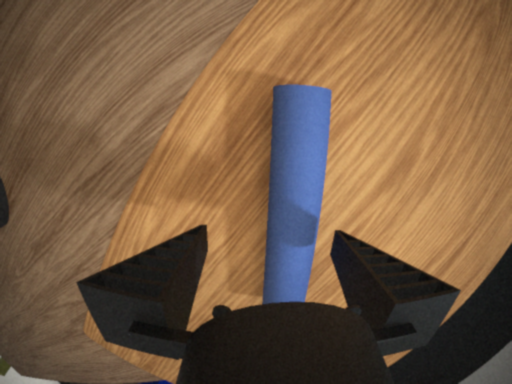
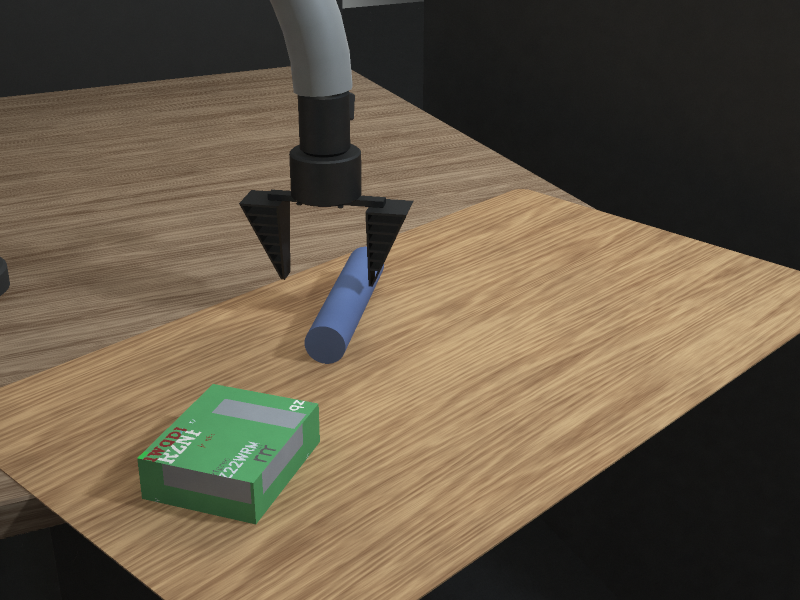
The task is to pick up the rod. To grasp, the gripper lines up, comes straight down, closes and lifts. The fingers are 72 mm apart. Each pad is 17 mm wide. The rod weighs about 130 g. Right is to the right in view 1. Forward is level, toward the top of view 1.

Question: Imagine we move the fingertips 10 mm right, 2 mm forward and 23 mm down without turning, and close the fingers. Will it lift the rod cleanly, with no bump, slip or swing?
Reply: Yes.

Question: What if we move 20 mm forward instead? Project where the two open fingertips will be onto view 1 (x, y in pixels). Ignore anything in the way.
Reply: (204, 204) and (337, 210)

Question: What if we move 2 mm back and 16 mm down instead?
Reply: (212, 228) and (325, 232)

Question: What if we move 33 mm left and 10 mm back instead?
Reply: (158, 249) and (276, 258)
